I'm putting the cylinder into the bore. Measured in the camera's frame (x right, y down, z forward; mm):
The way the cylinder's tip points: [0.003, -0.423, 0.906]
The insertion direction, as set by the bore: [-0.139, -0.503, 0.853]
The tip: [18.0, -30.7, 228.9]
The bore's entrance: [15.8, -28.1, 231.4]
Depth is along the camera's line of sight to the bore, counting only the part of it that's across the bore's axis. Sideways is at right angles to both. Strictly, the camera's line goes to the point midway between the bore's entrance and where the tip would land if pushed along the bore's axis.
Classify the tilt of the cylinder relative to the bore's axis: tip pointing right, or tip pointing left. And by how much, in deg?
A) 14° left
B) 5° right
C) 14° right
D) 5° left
B
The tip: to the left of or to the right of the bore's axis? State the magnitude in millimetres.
3.4 mm right
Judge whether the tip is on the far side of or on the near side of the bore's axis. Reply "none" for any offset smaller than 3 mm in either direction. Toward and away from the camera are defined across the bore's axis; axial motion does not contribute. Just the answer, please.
none
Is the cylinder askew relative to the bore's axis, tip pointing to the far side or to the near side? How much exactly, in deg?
9° to the far side
